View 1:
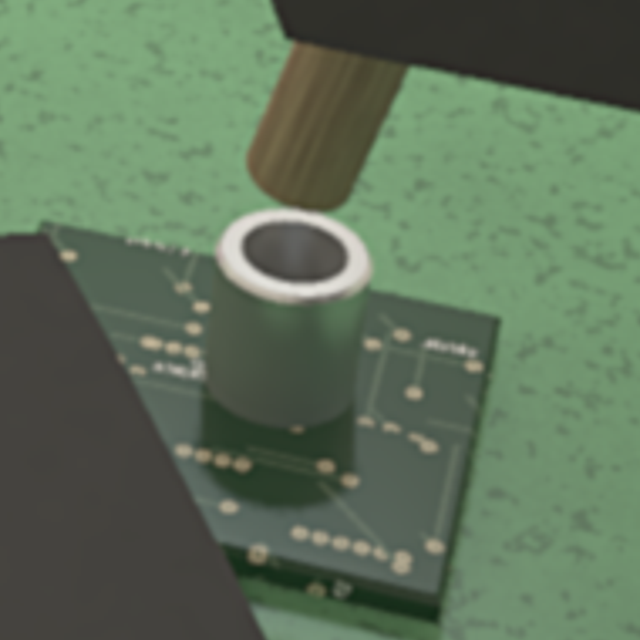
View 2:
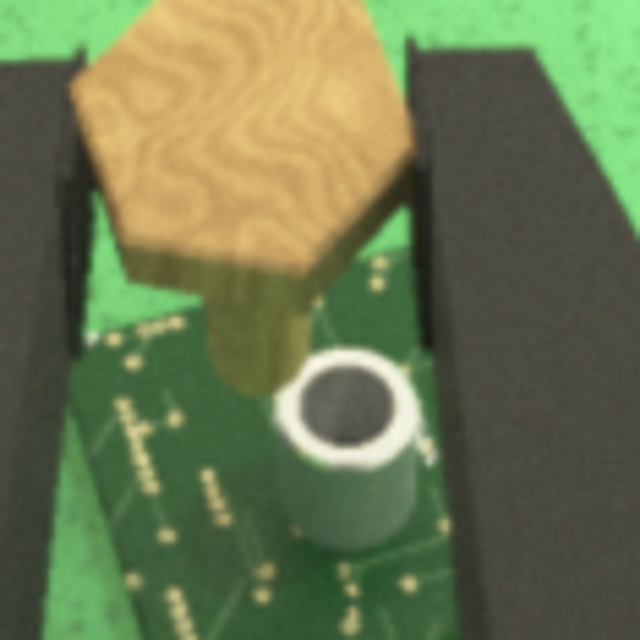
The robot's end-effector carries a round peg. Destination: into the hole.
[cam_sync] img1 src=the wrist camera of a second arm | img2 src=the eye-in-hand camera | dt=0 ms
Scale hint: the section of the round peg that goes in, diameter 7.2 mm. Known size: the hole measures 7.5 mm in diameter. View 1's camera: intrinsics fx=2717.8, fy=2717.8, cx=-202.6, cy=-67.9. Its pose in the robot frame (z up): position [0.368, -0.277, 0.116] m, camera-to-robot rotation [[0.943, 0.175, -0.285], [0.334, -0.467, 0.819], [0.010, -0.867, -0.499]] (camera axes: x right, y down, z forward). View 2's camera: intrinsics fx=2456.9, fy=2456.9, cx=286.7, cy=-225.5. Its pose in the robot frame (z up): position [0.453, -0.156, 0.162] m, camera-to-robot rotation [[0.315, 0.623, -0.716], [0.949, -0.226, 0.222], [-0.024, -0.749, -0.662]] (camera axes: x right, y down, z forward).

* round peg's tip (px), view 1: (298, 174)
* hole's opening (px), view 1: (294, 251)
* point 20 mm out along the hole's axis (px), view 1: (325, 6)
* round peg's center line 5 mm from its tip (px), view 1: (323, 118)
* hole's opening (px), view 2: (346, 405)
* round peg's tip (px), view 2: (259, 346)
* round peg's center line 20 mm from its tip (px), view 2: (251, 232)
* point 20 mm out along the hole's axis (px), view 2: (344, 240)
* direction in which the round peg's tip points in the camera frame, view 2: [0.02, 0.56, 0.83]
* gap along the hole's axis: 1.10 cm
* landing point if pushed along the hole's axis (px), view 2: (264, 434)
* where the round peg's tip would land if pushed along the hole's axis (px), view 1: (281, 308)
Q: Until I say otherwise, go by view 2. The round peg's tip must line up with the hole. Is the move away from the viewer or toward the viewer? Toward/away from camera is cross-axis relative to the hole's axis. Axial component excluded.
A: away
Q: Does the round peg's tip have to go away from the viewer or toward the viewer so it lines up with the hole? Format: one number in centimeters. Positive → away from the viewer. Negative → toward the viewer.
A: 0.23
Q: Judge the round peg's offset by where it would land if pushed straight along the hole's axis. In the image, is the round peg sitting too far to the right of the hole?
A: No
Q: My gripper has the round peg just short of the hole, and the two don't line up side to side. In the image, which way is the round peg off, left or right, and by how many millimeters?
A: Left, 6.3 mm
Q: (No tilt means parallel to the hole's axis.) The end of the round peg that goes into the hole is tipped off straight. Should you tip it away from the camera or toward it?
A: toward
